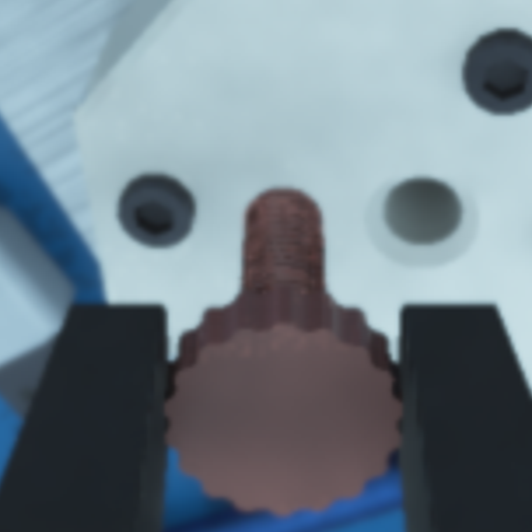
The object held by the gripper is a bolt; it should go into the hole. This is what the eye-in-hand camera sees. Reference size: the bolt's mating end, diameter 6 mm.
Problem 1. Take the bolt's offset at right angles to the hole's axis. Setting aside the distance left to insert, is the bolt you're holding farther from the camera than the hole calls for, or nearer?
Nearer
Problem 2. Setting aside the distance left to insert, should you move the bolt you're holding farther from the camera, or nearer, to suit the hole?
Farther
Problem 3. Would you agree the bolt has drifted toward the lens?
Yes
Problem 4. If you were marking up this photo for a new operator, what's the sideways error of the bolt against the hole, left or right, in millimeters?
Left, 10.2 mm
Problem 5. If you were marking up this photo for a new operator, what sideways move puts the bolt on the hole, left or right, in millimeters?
Right, 10.2 mm
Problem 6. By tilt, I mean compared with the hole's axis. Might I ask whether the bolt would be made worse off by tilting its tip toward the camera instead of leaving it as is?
No
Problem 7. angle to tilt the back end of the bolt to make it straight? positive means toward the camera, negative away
-3°
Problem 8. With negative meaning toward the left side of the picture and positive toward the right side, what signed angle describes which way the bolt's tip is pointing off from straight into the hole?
-6°
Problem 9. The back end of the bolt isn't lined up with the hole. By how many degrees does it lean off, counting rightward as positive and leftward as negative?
+6°
